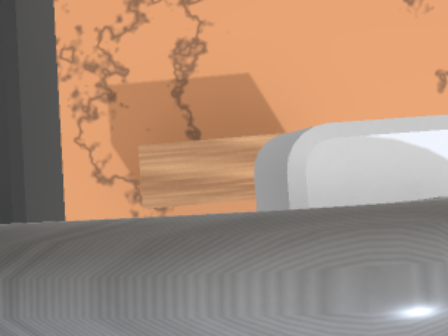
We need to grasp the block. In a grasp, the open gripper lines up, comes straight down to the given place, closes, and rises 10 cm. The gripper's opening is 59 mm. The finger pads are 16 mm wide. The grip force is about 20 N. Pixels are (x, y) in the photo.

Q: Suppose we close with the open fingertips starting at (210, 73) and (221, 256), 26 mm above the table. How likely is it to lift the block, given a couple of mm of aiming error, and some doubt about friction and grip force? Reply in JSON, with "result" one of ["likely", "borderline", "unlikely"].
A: {"result": "borderline"}
